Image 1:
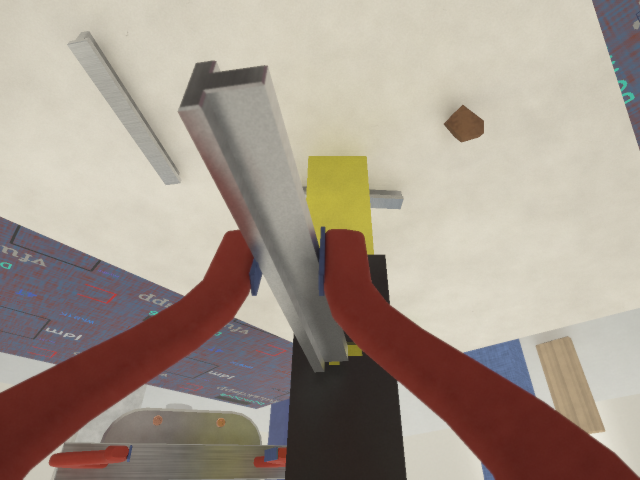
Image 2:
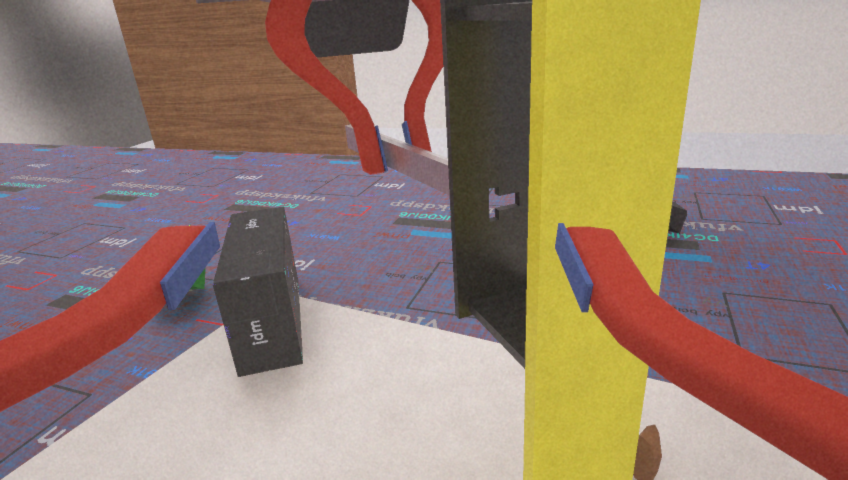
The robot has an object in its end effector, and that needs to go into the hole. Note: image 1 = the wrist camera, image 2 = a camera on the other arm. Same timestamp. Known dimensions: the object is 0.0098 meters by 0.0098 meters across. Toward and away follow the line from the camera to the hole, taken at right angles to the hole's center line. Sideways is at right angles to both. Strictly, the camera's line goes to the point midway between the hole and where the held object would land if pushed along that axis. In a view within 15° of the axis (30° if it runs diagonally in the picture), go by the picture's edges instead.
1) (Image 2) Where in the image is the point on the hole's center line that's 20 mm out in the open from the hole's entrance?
[469, 181]
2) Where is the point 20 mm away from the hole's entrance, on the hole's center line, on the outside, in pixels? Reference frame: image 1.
[347, 320]
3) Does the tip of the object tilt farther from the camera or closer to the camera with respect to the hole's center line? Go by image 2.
farther
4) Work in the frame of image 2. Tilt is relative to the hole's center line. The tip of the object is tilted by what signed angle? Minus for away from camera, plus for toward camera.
-7°
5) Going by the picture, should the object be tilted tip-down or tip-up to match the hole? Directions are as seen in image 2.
tip-down
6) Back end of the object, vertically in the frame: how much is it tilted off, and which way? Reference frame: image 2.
5°, down
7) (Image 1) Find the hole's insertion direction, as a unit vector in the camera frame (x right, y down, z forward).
[0.01, 0.60, 0.80]
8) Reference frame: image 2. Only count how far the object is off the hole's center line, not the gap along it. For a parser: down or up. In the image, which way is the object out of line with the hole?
up
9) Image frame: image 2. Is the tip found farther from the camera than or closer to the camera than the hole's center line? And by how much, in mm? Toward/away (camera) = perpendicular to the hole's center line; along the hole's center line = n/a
closer, 6 mm
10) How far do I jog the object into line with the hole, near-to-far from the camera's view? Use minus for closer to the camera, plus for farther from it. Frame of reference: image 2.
+6 mm
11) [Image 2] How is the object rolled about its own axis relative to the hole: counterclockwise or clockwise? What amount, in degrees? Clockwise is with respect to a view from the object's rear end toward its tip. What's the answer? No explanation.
0°
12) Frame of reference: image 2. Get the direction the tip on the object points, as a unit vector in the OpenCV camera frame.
[0.51, 0.33, -0.79]
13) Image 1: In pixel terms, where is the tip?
[331, 355]
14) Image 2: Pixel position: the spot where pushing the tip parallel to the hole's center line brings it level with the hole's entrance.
[487, 189]
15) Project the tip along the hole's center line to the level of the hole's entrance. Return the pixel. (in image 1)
[331, 361]
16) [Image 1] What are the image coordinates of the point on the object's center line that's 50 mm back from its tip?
[295, 260]
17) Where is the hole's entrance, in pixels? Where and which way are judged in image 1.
[345, 348]
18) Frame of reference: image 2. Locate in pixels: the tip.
[478, 183]
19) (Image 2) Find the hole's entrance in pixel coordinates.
[500, 199]
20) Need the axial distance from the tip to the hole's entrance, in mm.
6 mm
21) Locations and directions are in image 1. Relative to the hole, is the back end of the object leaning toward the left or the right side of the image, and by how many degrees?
Toward the left side, 8 degrees
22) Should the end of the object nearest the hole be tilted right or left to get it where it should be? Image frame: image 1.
left
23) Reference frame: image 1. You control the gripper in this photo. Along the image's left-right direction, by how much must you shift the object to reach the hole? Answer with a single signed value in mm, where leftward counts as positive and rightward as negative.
-4 mm
